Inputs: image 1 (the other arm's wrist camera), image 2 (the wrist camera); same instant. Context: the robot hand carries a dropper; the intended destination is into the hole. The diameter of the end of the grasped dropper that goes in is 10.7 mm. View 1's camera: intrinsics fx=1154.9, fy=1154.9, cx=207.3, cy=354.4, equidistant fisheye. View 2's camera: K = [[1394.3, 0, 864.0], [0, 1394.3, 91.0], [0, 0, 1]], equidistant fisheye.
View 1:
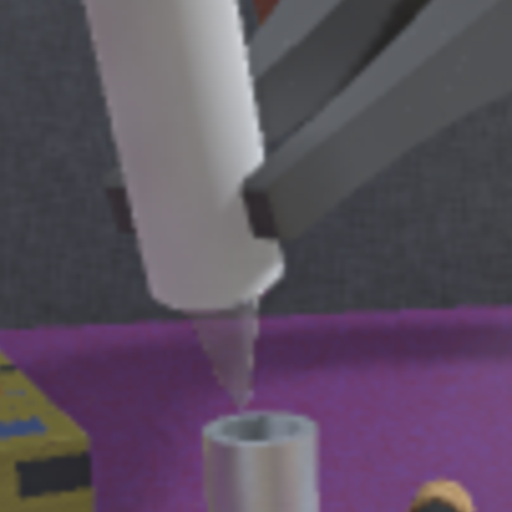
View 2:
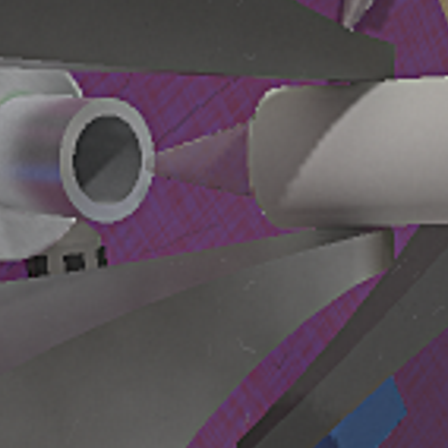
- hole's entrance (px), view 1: [259, 428]
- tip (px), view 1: [241, 402]
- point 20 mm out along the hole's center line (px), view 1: [253, 282]
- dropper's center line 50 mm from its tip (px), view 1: [167, 36]
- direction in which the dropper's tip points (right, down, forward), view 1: [0.18, 0.85, 0.50]
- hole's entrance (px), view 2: [108, 160]
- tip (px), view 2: [149, 164]
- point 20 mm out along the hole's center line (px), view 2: [210, 167]
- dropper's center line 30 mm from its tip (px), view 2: [364, 154]
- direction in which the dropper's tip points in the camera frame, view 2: [-1.00, 0.06, 0.05]
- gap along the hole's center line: 4.4 mm
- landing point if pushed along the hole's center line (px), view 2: [128, 163]
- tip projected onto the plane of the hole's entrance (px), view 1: [242, 434]

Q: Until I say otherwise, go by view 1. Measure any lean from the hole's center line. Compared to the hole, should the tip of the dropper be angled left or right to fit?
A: Left.

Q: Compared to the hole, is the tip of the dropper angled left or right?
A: Right.

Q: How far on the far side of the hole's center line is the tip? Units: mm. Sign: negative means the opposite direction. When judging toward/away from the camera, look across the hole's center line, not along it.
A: -2.5

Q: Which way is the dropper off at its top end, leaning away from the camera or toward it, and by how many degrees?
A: Toward the camera, 17.9°

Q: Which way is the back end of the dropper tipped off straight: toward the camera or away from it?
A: The back end is tipped toward the camera.

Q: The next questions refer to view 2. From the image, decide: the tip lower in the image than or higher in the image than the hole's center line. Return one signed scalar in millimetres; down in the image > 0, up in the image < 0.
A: 0.2
